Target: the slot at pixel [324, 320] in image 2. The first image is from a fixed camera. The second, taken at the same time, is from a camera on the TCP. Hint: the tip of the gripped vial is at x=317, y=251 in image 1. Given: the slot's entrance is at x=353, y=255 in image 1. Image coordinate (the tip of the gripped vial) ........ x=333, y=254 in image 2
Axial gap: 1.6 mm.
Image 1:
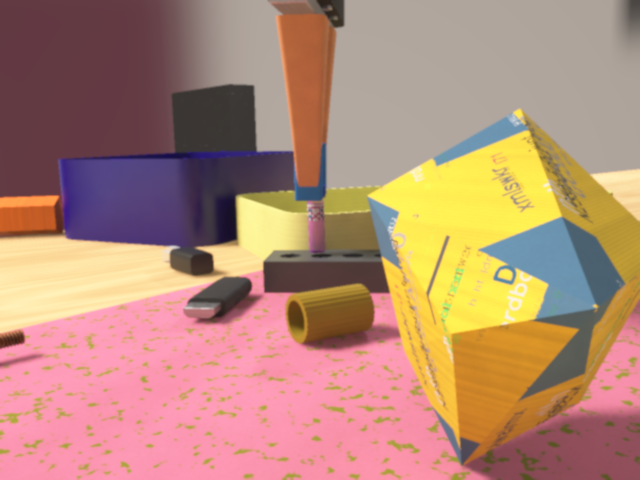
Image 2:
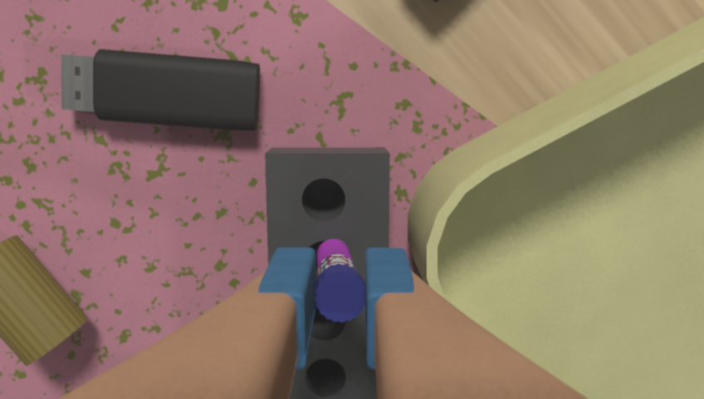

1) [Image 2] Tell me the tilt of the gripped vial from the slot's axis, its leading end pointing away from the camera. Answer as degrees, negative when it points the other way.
1.1
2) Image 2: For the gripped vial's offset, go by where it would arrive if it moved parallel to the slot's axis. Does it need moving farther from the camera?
Yes.
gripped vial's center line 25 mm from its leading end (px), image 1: x=315, y=204
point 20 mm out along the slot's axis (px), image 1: x=352, y=217
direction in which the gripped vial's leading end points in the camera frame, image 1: [0.04, 0.99, 0.12]
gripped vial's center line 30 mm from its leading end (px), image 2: x=339, y=290
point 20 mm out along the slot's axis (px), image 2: x=323, y=353
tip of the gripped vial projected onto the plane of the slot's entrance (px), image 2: x=333, y=252
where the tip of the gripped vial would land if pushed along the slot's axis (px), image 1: x=317, y=254
